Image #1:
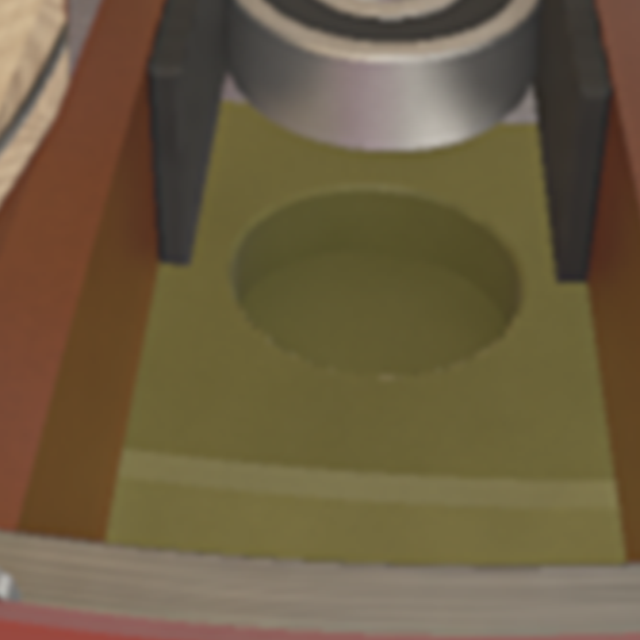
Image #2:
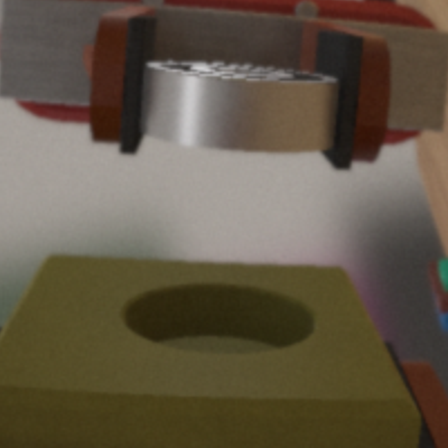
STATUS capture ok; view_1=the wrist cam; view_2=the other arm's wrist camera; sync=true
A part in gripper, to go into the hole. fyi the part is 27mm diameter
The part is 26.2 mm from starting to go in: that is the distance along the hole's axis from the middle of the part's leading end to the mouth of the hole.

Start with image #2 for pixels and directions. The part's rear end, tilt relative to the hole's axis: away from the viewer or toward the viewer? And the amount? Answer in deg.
1° away

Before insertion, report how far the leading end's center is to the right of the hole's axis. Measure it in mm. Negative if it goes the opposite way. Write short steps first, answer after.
Leading end at x=236, y=136, hole at x=219, y=315
Gap along the axis ≈ 26.2 mm
Pushed straight in, it lands at x=228, y=313
Its miss has a component of 8.1 px to the right
Scale that way ≈ 6.88 px/mm
Offset = 8.1 / 6.88 = 1.2 mm
Answer: 1.2

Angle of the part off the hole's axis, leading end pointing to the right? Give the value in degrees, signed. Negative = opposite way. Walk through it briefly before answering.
Leading end at x=236, y=136
10 mm back along its center line: x=242, y=64
If it were straight, that would be at x=240, y=64
The difference has a component of 2.3 px to the right
At about 7.26 px/mm, that's 2.3 / 7.26 = 0.3 mm
Its rear end leans asin(0.3 / 10) = 2° that way, so its leading end points to the left
Answer: -2
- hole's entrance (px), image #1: x=377, y=273
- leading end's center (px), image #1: x=380, y=56
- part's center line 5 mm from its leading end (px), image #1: x=382, y=9
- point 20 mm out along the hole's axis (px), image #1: x=390, y=110
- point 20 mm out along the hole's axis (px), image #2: x=225, y=180
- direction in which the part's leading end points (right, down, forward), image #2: [-0.09, 0.99, 0.13]
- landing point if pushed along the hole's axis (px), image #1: x=364, y=276
